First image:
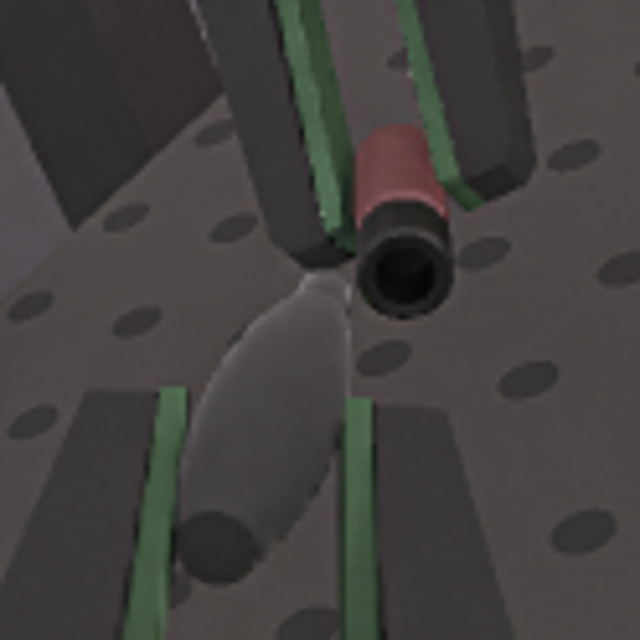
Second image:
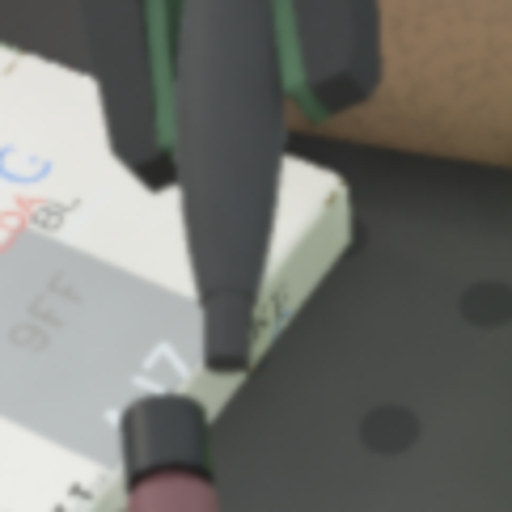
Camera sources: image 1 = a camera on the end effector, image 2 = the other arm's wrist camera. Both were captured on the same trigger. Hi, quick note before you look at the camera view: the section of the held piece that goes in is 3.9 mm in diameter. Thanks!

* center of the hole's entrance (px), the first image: (405, 276)
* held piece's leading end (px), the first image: (324, 295)
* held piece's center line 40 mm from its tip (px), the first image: (217, 545)
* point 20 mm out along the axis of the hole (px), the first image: (413, 398)
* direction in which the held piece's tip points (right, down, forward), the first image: [0.20, -0.48, 0.86]
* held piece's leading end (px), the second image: (226, 365)
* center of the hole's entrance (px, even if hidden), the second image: (162, 412)
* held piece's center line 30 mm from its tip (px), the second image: (231, 26)
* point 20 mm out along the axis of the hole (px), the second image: (141, 200)
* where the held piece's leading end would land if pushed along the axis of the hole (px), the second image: (230, 393)
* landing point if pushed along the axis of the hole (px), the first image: (325, 281)
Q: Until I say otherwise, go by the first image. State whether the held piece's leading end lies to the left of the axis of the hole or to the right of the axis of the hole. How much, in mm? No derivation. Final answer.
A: left, 5.7 mm
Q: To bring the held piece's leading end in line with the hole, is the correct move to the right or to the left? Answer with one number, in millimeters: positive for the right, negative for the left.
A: 5.7
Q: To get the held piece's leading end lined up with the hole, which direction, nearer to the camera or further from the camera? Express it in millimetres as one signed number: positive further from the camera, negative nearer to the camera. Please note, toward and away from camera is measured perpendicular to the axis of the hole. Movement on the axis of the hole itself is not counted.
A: -0.2
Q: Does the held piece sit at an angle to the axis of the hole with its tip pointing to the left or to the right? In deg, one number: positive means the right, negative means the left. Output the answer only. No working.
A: 8.2
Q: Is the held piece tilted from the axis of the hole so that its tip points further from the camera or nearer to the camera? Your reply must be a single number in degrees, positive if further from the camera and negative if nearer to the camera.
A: 3.2
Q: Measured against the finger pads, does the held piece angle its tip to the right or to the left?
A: right
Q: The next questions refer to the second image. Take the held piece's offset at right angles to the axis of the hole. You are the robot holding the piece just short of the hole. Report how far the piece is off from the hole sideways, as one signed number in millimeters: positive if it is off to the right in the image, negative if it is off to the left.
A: +5.4 mm
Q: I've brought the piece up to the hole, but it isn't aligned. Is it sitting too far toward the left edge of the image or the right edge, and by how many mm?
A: The right edge, 5.4 mm
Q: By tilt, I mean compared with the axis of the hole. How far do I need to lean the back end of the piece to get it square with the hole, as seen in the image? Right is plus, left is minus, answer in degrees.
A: -6.6°
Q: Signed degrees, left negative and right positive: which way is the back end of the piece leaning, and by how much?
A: +6.6°
